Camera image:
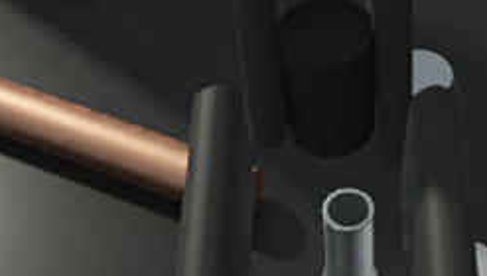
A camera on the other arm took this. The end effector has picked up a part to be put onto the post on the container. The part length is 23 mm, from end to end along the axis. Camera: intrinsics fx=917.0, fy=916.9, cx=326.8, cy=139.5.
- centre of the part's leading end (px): [331, 123]
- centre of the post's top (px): [348, 209]
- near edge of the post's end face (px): [349, 231]
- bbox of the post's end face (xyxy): [322, 187, 374, 231]
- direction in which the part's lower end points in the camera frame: [0.04, 0.61, 0.79]
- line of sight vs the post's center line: 33.1 degrees

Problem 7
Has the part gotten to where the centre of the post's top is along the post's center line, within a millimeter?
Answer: no
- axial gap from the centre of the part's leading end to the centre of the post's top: 28 mm
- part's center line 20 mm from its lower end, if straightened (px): [327, 42]
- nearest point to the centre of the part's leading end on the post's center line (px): [346, 118]
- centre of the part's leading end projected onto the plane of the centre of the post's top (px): [335, 214]

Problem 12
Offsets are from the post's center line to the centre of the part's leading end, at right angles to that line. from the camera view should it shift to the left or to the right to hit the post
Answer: to the right

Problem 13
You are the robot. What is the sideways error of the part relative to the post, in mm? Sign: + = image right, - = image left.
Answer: -3 mm

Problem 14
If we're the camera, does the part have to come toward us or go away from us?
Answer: away from us

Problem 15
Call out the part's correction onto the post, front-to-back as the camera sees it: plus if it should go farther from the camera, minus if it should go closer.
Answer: +1 mm

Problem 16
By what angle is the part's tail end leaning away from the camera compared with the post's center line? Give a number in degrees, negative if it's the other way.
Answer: 0.4
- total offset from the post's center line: 3 mm
